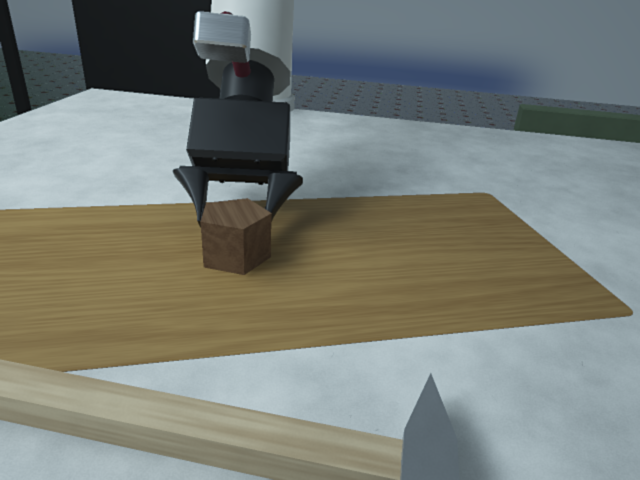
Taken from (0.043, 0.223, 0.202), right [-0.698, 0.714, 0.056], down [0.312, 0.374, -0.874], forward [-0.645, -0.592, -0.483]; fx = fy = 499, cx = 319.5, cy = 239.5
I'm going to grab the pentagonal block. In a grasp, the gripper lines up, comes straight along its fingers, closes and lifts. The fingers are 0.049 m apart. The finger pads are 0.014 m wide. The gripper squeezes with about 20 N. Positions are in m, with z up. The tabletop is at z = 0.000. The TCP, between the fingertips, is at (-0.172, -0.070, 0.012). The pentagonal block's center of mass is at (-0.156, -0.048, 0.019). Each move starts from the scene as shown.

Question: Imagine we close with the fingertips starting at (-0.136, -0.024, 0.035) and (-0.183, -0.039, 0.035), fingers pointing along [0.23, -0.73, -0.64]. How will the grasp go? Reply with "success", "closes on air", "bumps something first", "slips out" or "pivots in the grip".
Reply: success

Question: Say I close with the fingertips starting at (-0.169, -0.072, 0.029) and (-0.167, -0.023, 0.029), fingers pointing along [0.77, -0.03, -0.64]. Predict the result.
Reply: It's held firmly, and lifts cleanly.

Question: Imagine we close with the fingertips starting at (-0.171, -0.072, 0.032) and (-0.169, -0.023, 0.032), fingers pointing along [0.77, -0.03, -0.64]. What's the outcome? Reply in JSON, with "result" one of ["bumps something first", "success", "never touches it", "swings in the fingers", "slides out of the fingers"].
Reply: {"result": "success"}

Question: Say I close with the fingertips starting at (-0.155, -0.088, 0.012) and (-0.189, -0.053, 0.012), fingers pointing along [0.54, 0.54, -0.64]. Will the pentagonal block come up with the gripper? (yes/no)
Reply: no

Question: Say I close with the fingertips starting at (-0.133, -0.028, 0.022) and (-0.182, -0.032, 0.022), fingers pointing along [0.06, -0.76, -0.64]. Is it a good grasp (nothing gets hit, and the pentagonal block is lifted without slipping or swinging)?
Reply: Yes.

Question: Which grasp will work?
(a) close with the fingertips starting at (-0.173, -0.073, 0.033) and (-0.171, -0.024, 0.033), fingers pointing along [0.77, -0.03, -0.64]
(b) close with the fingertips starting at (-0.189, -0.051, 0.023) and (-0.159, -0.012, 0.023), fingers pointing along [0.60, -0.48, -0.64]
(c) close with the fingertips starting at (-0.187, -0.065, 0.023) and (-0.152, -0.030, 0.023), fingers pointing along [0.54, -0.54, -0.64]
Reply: (a)
